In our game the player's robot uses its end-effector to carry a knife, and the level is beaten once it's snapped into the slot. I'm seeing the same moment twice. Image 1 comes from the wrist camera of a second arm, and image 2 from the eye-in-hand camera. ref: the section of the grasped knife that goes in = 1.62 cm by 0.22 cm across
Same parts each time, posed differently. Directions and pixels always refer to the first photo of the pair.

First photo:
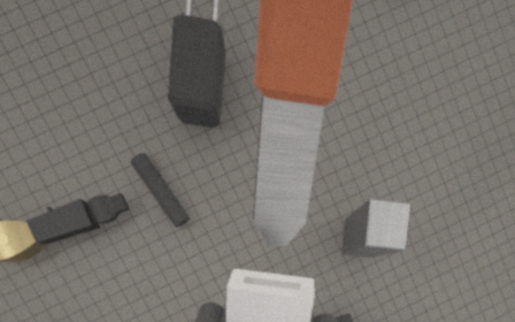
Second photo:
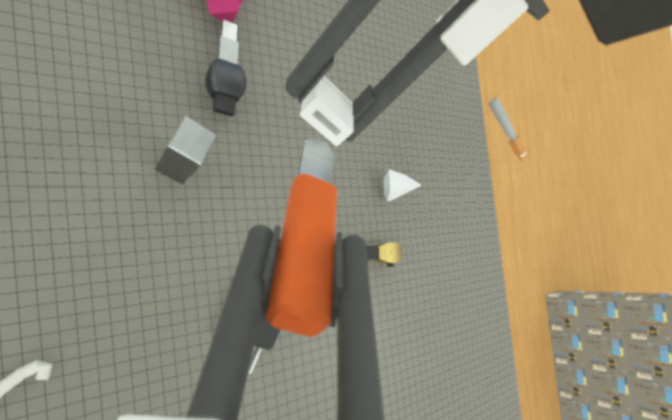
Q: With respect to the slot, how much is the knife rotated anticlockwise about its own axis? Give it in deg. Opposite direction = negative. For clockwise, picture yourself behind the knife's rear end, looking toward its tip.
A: 17
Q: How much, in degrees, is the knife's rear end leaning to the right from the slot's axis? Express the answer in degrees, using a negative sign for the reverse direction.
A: 1
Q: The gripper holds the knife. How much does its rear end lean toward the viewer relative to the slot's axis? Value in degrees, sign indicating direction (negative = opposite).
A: 1
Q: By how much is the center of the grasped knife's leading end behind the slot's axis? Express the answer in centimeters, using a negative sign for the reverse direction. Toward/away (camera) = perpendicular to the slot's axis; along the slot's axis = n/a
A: 0.5
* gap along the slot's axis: 1.1 cm

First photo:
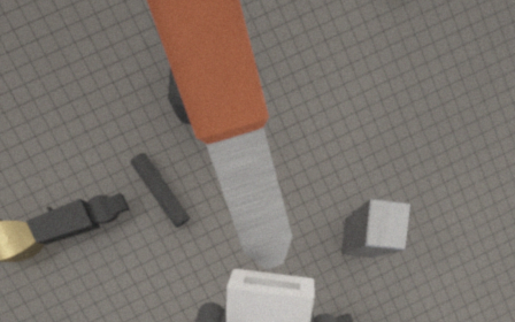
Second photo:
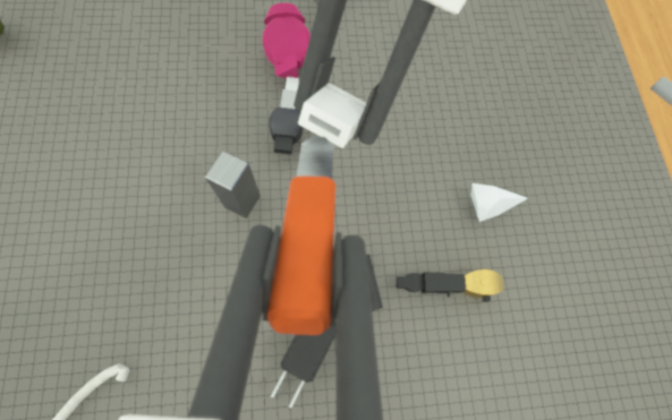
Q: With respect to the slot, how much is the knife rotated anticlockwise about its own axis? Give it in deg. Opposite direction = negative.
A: 17
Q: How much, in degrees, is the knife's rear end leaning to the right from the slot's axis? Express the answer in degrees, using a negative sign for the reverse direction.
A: -21
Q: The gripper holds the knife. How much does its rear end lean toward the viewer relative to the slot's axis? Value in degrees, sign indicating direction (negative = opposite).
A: 0
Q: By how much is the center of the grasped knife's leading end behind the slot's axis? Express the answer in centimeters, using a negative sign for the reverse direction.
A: 0.5
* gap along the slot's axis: 0.3 cm

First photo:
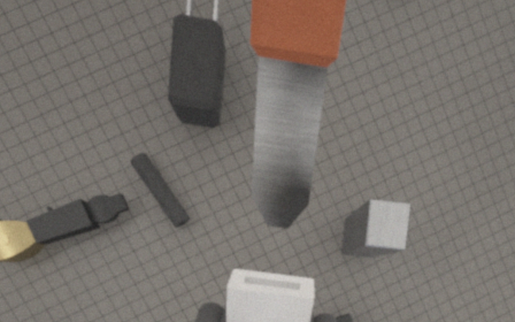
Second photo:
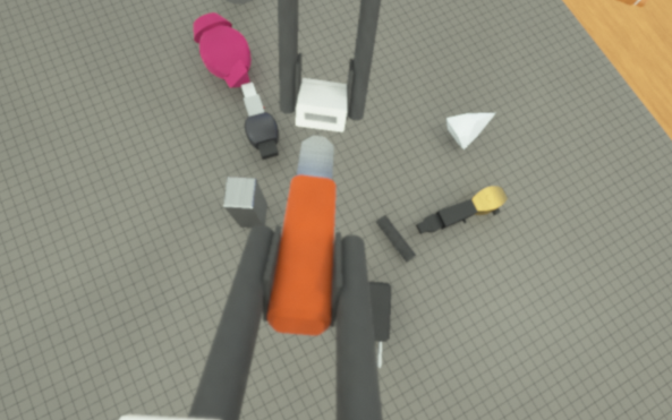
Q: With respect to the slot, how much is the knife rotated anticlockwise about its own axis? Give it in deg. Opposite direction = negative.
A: 0
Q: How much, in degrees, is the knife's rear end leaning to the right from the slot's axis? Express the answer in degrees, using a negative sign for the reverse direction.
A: 0
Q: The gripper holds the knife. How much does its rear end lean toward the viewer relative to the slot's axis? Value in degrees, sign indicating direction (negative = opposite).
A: 0
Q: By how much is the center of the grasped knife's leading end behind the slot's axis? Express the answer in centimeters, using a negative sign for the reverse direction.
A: 0.0
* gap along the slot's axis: 1.9 cm
